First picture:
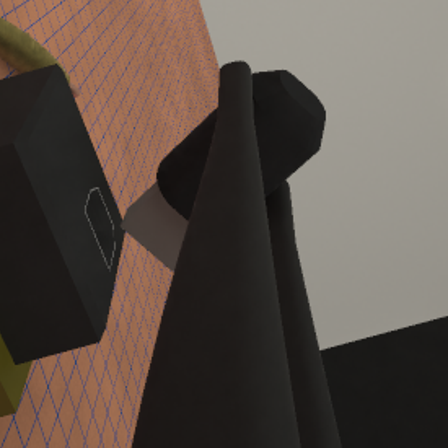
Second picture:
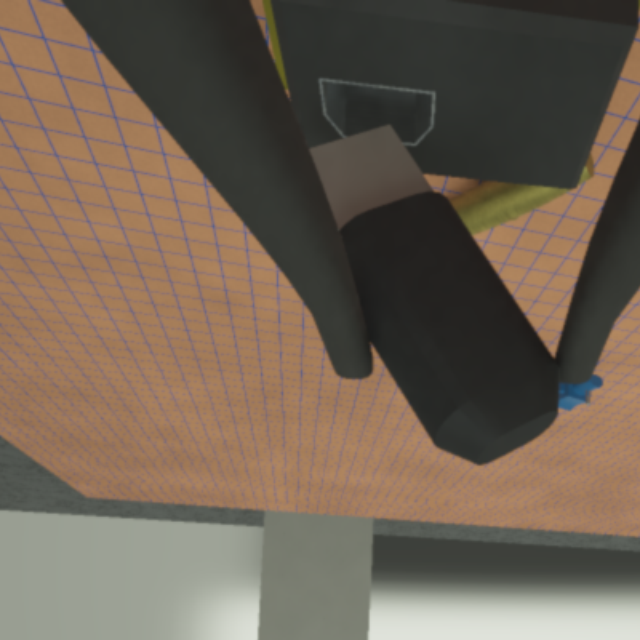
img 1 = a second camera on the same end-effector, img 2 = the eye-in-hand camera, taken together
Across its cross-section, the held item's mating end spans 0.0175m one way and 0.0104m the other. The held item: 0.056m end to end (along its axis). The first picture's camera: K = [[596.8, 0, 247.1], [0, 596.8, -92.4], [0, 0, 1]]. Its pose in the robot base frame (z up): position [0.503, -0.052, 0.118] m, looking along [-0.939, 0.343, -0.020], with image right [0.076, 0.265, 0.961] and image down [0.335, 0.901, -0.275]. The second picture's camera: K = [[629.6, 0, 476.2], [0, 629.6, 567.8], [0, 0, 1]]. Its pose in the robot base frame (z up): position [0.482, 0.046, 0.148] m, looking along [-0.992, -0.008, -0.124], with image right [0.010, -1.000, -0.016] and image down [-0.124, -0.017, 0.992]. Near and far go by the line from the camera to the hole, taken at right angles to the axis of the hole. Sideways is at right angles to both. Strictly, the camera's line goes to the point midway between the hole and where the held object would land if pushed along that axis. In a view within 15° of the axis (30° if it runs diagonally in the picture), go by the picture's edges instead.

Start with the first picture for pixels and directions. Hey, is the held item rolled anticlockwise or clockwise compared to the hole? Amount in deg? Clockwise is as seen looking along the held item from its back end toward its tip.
6° clockwise
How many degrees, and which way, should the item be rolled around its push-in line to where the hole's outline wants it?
6° counterclockwise.
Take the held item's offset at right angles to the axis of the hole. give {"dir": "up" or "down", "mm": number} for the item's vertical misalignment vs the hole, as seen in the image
{"dir": "down", "mm": 5.4}
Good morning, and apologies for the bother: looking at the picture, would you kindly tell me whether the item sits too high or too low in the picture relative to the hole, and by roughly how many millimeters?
Too low, by 5.4 mm
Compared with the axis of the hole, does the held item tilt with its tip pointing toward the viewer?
no
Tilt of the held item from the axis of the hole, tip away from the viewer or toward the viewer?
away
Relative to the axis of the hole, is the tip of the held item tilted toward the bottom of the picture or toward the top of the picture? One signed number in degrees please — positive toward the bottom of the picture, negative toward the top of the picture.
21
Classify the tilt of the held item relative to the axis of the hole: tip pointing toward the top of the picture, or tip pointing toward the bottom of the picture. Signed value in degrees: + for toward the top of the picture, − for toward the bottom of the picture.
-21
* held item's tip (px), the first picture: (151, 234)
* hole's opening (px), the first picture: (101, 223)
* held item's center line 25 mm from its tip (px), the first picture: (216, 174)
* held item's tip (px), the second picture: (341, 165)
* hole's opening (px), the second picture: (378, 114)
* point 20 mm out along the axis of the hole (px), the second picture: (374, 221)
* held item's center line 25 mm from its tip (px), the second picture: (417, 283)
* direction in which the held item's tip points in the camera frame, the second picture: [-0.52, -0.85, 0.12]
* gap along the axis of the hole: 11.6 mm
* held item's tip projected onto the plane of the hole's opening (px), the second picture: (344, 103)
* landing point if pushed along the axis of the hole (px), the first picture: (107, 246)
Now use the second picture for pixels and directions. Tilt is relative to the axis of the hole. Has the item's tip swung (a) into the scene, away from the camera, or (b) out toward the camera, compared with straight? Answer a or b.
a
